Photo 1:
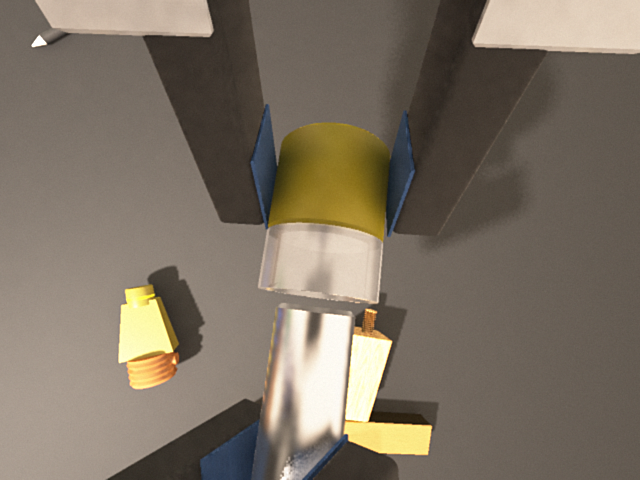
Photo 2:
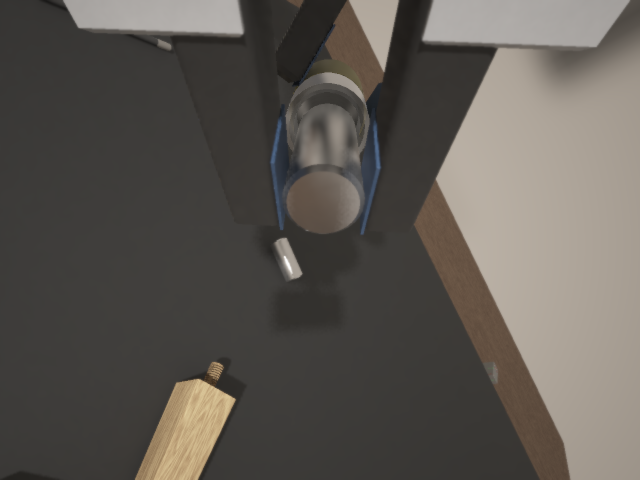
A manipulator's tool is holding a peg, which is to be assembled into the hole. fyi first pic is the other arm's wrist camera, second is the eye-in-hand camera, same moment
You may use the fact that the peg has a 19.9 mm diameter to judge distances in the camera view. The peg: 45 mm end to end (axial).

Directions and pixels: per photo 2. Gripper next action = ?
It's lined up and straight, so slide it straight in.
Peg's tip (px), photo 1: (316, 307)
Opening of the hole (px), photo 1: (317, 295)
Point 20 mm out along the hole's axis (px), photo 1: (307, 379)
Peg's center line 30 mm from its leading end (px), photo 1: (300, 437)
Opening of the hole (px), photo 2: (326, 129)
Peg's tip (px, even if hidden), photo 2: (326, 132)
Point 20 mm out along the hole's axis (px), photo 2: (325, 154)
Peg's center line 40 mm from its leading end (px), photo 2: (323, 194)
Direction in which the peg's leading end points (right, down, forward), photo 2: [0.05, -0.65, 0.75]
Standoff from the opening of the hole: 2.9 mm
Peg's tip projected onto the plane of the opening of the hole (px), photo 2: (327, 129)
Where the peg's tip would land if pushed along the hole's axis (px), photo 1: (317, 295)
